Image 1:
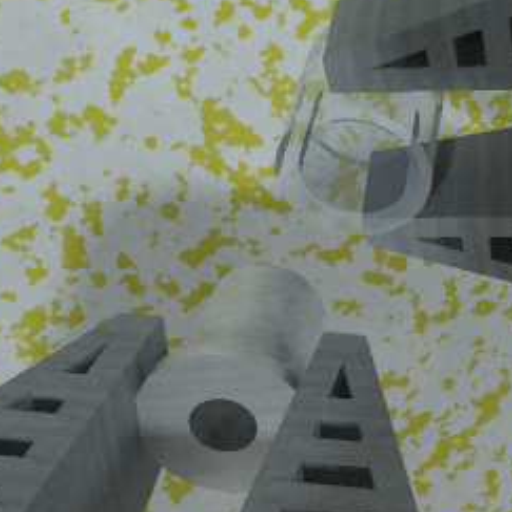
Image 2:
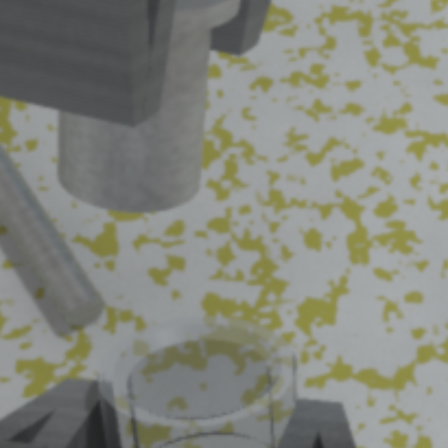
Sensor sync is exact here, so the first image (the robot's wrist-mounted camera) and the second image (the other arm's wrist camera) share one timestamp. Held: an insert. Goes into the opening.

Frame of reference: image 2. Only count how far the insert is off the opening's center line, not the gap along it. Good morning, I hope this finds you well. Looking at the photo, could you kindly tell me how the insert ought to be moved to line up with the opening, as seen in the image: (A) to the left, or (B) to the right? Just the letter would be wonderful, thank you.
B

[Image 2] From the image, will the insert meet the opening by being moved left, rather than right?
No

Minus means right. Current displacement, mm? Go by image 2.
5 mm

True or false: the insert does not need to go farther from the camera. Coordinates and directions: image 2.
True

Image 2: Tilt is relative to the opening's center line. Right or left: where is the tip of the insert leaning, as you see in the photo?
left

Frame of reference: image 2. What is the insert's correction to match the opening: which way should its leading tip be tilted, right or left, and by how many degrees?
Right, 7.4 degrees

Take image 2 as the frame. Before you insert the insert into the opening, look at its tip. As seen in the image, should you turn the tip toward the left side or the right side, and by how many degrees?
The right side, 7.4 degrees
